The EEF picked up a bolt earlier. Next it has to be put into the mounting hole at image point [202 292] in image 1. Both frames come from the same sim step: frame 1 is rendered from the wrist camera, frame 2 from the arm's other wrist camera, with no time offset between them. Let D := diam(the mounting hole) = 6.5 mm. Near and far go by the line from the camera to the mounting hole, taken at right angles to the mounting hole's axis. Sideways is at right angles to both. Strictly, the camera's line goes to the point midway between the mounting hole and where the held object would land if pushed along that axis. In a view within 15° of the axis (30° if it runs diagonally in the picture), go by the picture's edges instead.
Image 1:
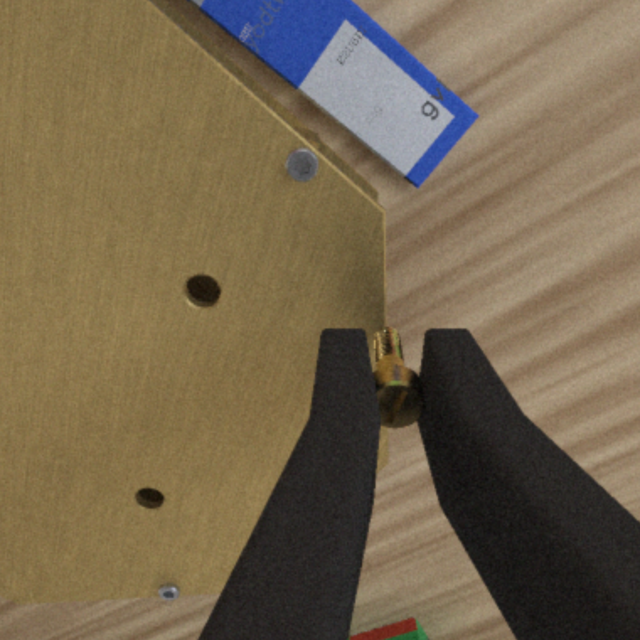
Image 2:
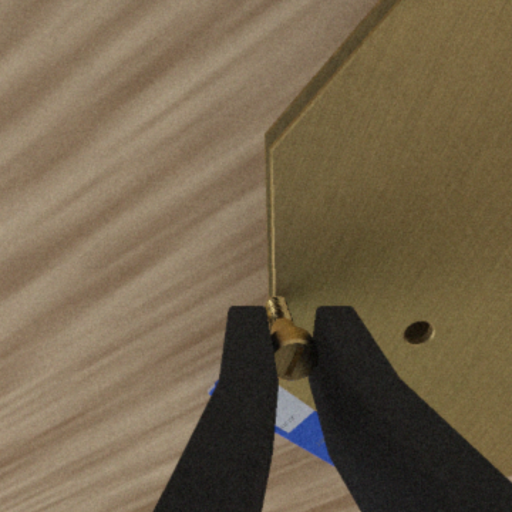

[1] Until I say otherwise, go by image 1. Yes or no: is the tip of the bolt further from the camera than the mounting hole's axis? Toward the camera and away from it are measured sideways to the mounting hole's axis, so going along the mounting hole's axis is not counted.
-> Yes

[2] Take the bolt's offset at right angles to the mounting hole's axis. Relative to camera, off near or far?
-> Far
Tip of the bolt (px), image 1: (386, 337)
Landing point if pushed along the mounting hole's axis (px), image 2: (274, 301)

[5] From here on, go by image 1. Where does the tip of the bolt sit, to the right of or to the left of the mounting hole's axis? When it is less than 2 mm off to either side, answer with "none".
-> Right

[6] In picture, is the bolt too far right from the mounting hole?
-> Yes
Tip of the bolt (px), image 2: (275, 305)
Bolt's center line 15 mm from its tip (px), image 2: (287, 342)
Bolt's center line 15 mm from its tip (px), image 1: (392, 382)
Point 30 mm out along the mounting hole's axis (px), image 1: (170, 381)

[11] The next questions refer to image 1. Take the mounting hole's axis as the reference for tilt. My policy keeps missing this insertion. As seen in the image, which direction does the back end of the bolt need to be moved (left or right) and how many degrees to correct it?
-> Right, 3 degrees

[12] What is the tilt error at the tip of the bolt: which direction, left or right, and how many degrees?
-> Right, 3°
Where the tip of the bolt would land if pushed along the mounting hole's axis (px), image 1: (385, 333)
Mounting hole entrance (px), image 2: (419, 333)
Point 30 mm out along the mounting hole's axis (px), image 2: (476, 424)

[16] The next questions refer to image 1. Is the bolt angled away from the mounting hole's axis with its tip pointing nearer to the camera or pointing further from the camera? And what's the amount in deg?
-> 1° nearer

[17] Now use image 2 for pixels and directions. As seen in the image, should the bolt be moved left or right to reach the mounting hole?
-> Right

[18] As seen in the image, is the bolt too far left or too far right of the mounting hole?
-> Too far left

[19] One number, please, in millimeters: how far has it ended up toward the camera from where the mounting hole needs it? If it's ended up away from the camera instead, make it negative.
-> +23 mm

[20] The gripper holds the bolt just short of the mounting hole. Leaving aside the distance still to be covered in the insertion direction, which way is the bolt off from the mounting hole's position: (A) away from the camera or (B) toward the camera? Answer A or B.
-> B
